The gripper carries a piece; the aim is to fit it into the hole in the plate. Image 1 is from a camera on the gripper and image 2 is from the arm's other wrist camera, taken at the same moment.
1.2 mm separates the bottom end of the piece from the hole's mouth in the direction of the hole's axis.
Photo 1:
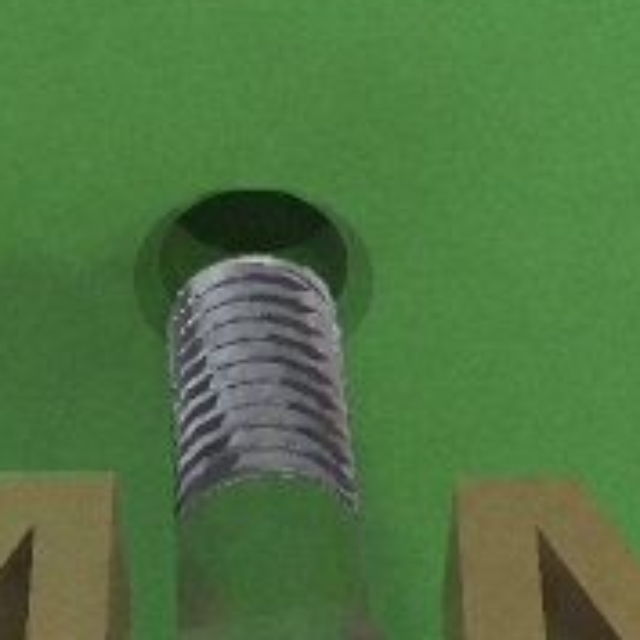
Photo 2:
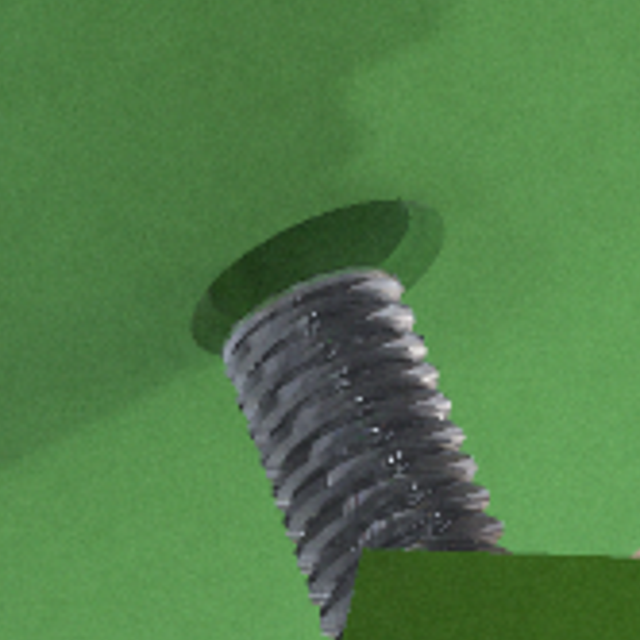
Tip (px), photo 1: (253, 315)
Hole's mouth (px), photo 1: (253, 281)
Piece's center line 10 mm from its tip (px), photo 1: (264, 483)
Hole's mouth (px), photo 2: (319, 280)
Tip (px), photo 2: (308, 313)
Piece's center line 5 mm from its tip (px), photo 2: (353, 428)
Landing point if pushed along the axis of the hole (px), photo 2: (298, 287)
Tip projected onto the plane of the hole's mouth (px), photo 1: (252, 297)
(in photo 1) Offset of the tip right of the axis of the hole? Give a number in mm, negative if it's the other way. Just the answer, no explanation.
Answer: 0
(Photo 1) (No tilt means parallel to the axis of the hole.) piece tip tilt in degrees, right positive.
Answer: -2
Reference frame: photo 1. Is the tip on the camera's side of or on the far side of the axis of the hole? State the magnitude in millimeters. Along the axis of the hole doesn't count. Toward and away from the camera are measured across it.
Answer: 1 mm to the far side
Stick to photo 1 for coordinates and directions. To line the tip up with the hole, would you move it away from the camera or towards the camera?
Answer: Towards
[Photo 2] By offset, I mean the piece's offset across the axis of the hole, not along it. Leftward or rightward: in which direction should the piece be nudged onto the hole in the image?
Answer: Rightward
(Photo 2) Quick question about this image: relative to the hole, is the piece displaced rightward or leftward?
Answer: It's displaced leftward.
